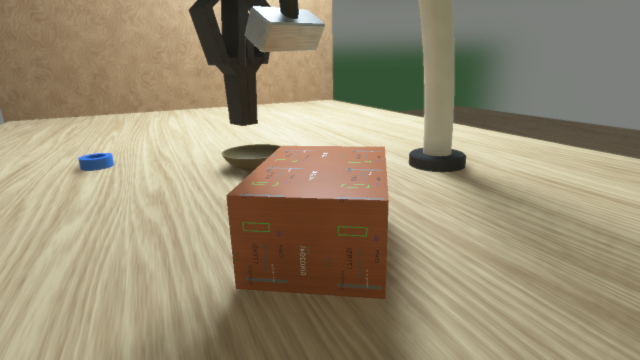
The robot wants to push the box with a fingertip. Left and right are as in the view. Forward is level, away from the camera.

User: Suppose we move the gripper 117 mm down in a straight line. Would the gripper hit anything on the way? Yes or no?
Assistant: Yes
